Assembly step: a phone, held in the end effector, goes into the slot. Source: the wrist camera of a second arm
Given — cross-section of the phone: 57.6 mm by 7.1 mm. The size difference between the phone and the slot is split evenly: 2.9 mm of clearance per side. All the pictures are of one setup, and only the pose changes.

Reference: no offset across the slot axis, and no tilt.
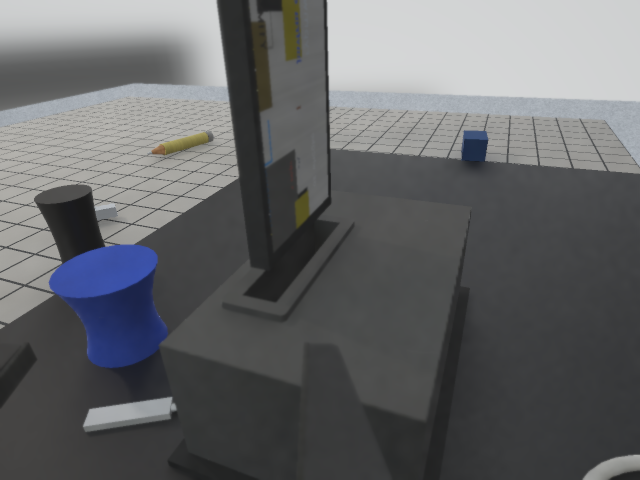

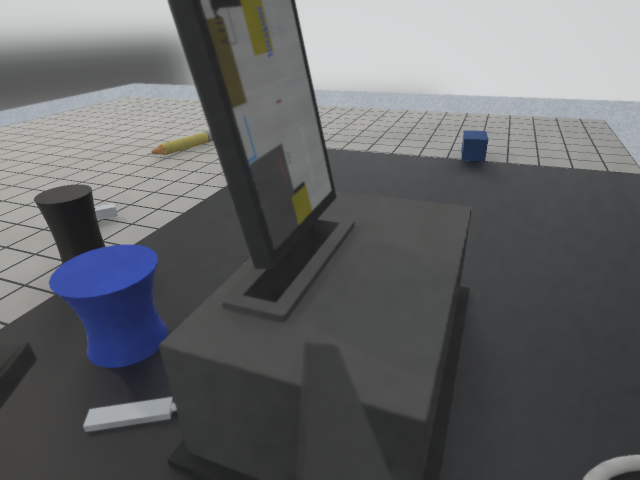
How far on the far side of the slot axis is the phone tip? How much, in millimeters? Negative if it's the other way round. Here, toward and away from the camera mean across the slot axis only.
-3
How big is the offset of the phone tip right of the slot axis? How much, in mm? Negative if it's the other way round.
2
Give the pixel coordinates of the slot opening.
(297, 253)
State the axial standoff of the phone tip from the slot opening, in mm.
12

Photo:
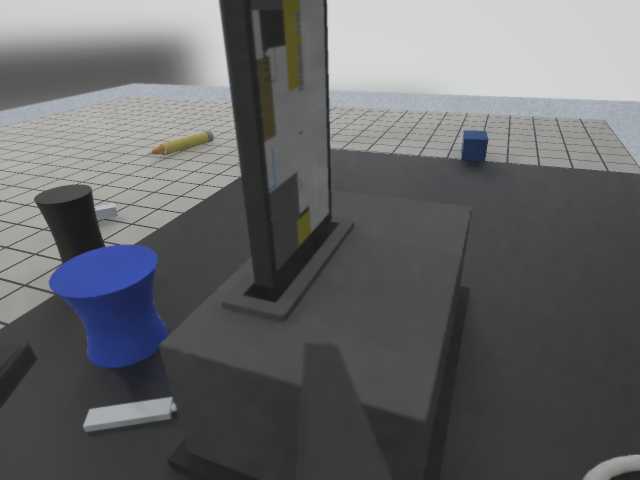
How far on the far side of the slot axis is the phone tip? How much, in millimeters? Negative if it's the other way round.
3
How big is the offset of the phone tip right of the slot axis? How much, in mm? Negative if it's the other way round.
0
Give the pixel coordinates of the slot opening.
(297, 253)
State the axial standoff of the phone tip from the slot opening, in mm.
1

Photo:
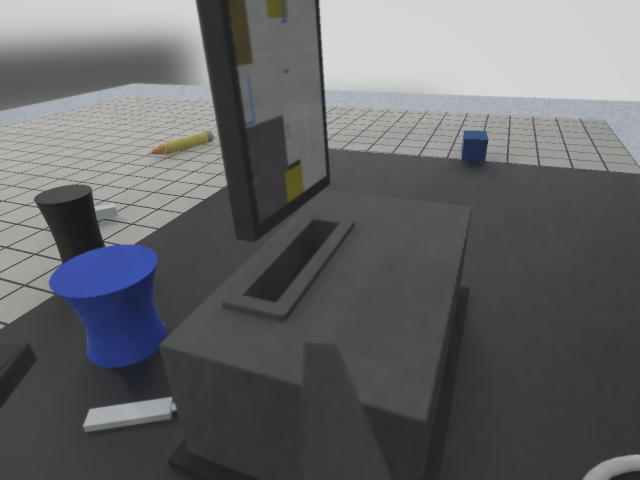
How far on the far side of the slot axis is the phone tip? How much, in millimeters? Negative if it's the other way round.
-3
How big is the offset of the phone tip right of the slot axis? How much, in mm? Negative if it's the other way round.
-2
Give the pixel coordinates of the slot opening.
(297, 253)
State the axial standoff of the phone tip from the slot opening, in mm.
21

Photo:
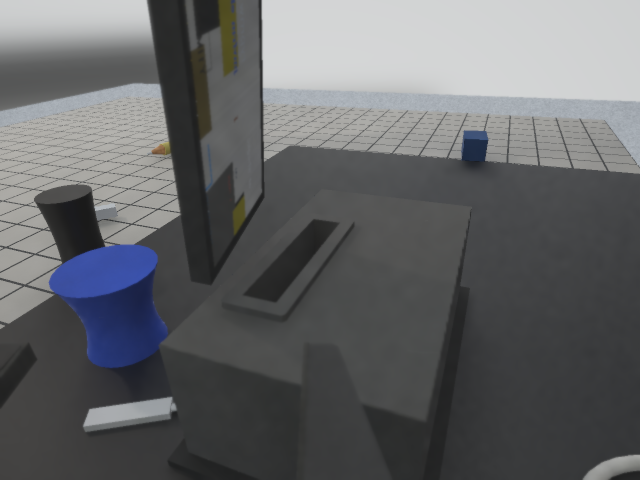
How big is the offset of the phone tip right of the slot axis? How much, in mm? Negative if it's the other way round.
-24
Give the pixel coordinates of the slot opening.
(297, 253)
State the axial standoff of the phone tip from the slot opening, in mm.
10
